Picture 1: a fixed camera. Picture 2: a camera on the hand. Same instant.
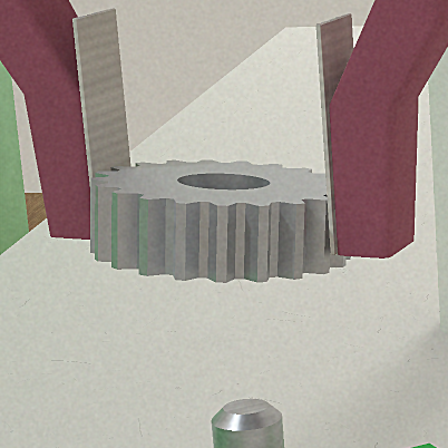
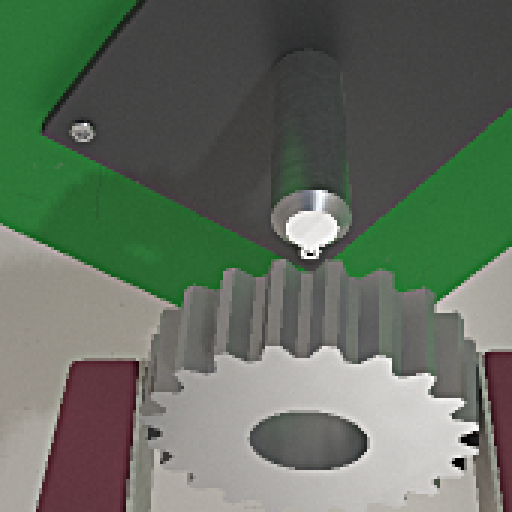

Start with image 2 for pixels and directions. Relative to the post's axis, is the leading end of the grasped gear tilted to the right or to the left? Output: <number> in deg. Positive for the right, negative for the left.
3.8

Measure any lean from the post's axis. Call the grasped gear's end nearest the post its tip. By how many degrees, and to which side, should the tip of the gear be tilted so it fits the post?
3.8° to the left

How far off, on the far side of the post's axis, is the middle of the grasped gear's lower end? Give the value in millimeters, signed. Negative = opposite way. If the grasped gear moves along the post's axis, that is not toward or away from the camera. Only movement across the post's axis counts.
-4.2

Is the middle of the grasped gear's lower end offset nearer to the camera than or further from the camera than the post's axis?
Nearer

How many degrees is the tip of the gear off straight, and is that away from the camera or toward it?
4.6°, toward the camera

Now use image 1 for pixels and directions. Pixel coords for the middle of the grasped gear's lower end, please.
(222, 253)

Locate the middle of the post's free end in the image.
(245, 406)

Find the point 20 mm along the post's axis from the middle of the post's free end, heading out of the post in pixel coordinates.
(236, 287)

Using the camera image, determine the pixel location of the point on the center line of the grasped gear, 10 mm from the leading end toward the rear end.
(223, 189)

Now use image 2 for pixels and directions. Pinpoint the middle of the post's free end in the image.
(311, 228)

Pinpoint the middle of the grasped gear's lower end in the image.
(313, 361)

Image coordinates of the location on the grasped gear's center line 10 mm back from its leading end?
(309, 432)

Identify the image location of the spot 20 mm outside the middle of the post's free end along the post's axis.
(314, 339)

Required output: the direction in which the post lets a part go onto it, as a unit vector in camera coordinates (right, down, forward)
[-0.01, -0.81, 0.58]

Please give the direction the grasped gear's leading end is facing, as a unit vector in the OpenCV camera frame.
[0.05, -0.86, 0.51]

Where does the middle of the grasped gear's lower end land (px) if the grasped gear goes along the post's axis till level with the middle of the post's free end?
(309, 207)

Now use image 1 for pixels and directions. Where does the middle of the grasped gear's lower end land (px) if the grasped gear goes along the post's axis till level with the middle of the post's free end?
(235, 415)

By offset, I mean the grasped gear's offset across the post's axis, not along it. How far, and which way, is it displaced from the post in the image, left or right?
1.8 mm left

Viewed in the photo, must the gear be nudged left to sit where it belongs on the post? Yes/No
No
